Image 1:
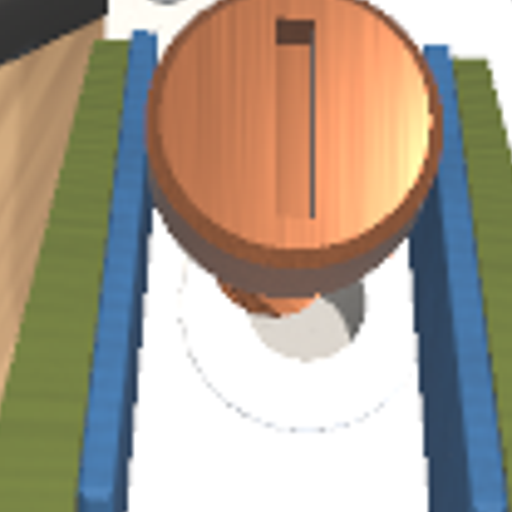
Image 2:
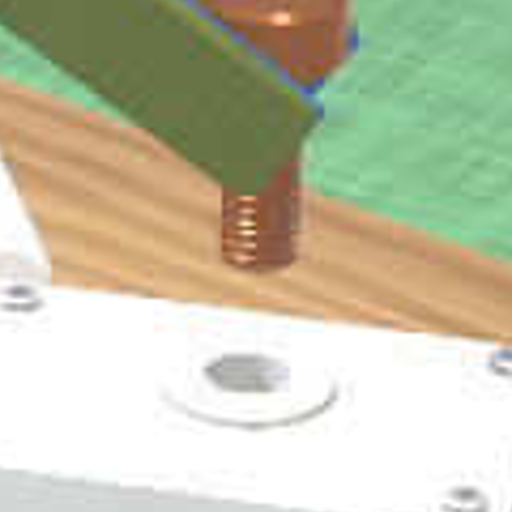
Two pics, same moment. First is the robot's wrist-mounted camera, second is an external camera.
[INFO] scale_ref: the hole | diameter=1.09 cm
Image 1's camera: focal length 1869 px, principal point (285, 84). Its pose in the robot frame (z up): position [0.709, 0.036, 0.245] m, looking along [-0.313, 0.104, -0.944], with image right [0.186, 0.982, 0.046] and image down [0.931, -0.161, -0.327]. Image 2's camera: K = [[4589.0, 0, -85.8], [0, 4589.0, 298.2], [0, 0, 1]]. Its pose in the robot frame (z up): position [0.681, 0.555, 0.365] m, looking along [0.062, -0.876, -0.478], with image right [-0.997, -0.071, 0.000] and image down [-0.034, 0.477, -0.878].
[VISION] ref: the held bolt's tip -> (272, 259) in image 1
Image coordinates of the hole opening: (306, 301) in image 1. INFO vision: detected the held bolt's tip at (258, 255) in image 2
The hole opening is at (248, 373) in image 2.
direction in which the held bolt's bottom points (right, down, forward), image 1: [-0.05, 0.33, 0.94]
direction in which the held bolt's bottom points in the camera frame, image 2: [0.00, 0.88, 0.48]
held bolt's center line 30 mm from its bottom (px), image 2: (267, 37)
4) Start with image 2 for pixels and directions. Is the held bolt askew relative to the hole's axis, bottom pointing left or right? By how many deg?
0°
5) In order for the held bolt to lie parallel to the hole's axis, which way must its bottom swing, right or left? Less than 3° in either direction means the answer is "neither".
neither
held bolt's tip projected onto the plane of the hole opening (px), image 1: (265, 299)
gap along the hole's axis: 14.9 mm
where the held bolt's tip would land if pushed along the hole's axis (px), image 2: (254, 359)
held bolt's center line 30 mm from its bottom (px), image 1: (289, 150)
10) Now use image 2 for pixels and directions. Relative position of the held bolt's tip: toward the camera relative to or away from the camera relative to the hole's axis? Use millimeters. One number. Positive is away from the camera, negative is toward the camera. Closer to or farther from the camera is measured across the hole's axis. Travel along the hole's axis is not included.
+3.6
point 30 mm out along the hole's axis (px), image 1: (329, 211)
